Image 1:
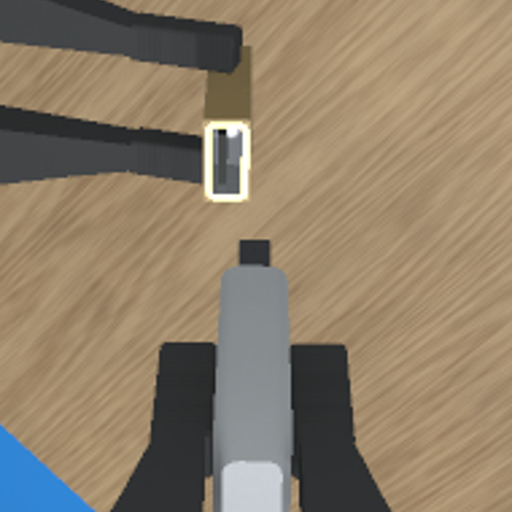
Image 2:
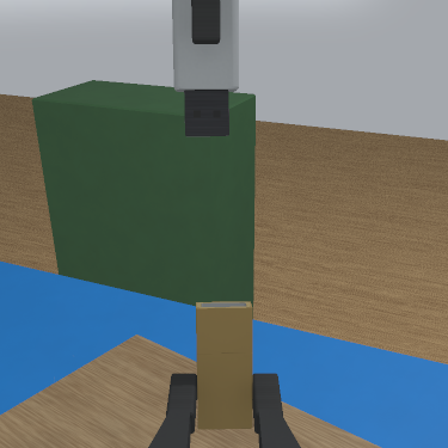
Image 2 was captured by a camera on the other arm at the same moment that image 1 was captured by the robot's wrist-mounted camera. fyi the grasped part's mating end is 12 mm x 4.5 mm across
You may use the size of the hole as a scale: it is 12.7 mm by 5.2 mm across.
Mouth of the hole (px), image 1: [226, 161]
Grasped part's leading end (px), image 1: [254, 275]
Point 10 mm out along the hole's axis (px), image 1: [225, 187]
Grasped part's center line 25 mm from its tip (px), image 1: [253, 372]
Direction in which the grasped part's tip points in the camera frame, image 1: [-0.02, -0.47, 0.88]
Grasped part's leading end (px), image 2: [207, 136]
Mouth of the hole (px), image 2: [223, 304]
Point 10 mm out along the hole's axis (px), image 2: [223, 270]
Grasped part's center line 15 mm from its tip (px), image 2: [206, 78]
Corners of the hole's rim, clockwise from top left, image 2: [201, 303], [245, 302], [246, 306], [201, 307]
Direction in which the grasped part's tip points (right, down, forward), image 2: [0.01, 0.98, 0.22]
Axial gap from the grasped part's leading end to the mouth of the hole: 47 mm
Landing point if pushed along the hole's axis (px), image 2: [209, 301]
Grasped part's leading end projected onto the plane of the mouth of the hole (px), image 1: [255, 141]
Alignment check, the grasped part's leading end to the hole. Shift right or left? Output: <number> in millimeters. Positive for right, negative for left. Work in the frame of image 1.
-5
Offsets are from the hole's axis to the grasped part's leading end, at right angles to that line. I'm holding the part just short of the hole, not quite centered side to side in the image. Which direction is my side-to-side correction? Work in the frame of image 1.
Leftward.
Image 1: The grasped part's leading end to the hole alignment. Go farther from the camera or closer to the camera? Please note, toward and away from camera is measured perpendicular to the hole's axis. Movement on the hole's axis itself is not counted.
Farther
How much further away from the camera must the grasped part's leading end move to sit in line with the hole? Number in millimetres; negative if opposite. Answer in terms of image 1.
4
